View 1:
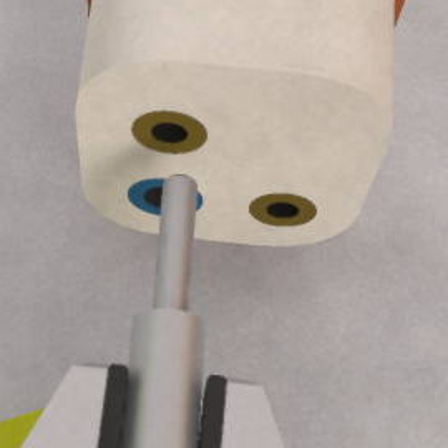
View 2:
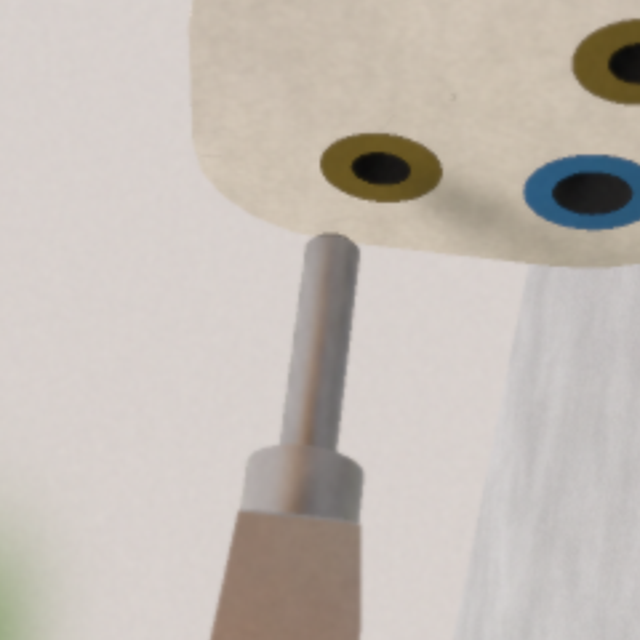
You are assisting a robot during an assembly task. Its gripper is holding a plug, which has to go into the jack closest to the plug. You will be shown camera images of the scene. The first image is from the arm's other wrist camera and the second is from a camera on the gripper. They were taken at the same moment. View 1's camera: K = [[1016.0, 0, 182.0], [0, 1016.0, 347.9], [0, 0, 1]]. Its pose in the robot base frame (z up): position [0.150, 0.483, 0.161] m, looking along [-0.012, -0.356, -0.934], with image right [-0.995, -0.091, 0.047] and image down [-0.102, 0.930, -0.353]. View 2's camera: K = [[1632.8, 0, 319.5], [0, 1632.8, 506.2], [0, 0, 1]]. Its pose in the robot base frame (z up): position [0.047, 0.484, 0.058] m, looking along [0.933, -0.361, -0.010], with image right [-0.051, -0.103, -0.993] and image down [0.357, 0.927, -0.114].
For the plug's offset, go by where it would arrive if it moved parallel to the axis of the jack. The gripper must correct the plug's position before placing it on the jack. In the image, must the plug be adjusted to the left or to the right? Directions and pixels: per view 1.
To the left
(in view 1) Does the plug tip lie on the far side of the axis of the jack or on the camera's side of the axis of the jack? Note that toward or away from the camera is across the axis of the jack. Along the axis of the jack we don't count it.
Camera's side
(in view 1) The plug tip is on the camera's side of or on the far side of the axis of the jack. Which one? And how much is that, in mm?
Camera's side, 2.9 mm
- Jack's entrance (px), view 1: [169, 132]
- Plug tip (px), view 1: [180, 180]
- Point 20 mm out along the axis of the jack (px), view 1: [152, 282]
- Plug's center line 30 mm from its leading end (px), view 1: [160, 428]
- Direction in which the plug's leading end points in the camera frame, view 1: [0.07, -0.93, 0.36]
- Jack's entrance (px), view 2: [381, 168]
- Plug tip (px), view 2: [333, 243]
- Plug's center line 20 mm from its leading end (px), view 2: [302, 496]
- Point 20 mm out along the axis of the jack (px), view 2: [355, 409]
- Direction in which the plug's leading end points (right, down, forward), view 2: [0.11, -0.92, 0.38]
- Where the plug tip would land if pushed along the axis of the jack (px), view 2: [344, 149]
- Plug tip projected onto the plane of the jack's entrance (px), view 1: [187, 121]
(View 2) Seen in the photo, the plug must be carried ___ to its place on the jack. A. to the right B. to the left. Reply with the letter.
A
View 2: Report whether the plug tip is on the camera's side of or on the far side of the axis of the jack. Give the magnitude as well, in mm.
Camera's side, 2.0 mm
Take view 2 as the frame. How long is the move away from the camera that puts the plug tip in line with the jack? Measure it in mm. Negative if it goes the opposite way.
+2.0
